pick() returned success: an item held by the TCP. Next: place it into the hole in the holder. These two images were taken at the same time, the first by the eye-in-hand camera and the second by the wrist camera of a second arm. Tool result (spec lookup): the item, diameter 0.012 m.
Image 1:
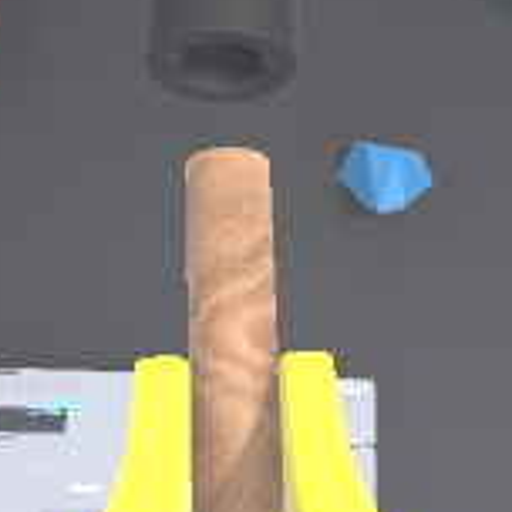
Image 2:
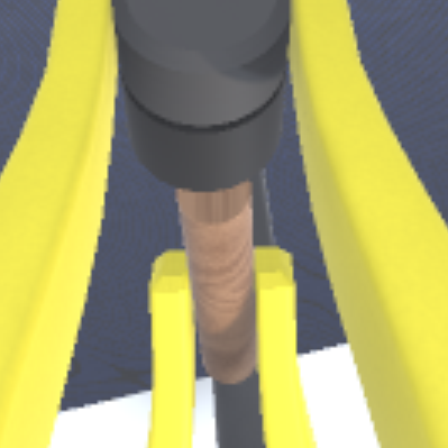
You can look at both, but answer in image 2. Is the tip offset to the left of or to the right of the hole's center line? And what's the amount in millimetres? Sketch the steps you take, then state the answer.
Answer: Tip at (213, 188), hole at (205, 121)
Gap along the axis ≈ 16.8 mm
Pushed straight in, it lands at (212, 134)
Its miss has a component of 7.3 px right
Scale that way ≈ 6.68 px/mm
Offset = 7.3 / 6.68 = 1.1 mm
So: 1.1 mm right

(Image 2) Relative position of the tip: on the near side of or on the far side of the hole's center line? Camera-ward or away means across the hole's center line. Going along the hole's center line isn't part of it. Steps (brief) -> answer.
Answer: Image 2: tip at (213, 188), hole at (205, 121)
Image 1: tip at (227, 164), hole at (221, 68)
Let g be the gap along the axis, d the offset away from image 2's camera, and s the offset to the right in image 2
s ≈ 1.1 mm
In image 2 it looks 10.6 mm out along the axis: 0.52 g - 0.86 d + 0.01 s = 10.6
In image 1 it looks 13.6 mm out along the axis: 0.88 g + 0.48 d - 0.01 s = 13.6
Solving: g = 16.7 mm, d = -2.2 mm
So: Near side
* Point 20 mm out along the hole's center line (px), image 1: (219, 190)
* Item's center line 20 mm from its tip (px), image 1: (231, 297)
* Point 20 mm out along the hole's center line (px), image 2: (206, 186)
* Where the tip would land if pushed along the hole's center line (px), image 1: (228, 61)

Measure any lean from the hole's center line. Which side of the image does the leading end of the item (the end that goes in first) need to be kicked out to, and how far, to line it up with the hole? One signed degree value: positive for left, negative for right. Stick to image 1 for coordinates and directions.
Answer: -2°

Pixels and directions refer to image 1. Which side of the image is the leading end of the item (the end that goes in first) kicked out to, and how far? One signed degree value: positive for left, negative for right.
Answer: 2°
